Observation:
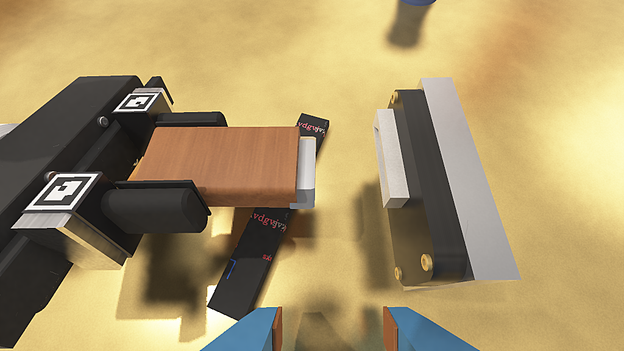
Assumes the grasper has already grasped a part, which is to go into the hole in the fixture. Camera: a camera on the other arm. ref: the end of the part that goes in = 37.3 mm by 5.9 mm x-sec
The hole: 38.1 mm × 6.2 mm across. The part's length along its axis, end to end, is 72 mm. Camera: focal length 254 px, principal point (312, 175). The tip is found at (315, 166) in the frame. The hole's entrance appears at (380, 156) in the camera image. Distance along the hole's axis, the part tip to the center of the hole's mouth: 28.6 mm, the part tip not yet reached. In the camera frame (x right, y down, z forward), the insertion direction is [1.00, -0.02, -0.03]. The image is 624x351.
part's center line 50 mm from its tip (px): (203, 166)
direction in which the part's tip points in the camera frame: [1.00, 0.00, -0.04]
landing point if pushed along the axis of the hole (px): (380, 165)

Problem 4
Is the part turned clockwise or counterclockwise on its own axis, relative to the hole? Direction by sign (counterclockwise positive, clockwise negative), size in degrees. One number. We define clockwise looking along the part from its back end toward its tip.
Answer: 2

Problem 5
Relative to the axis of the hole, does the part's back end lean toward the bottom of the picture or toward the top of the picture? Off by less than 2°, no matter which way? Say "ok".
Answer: ok
